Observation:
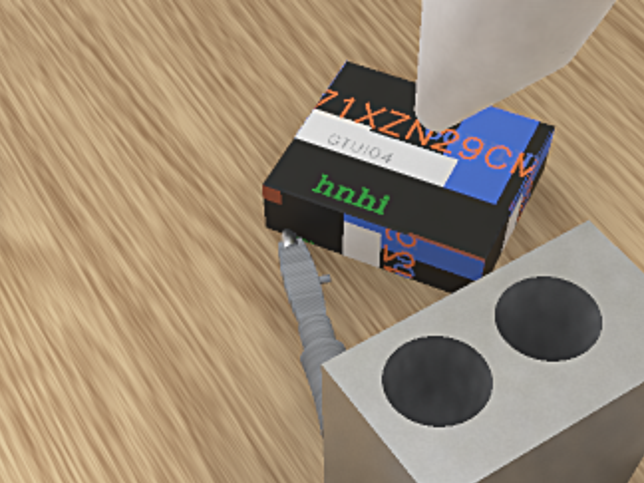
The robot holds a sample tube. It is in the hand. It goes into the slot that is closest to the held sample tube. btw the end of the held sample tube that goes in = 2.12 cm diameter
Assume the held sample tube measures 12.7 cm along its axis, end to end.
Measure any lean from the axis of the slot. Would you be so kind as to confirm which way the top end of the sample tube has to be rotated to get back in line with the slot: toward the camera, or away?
Away

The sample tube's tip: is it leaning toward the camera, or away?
away

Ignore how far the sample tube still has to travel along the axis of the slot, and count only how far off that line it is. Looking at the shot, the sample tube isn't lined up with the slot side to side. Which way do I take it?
Right

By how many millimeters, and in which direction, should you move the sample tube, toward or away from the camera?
4 mm away from the camera

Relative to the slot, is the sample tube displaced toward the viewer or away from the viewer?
Toward the viewer

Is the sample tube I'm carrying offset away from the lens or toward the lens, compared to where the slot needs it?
It's offset toward the lens.

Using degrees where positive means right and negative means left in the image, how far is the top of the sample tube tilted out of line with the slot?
22°

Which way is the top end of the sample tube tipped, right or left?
It's tipped right.

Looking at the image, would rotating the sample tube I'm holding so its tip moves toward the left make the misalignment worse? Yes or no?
Yes
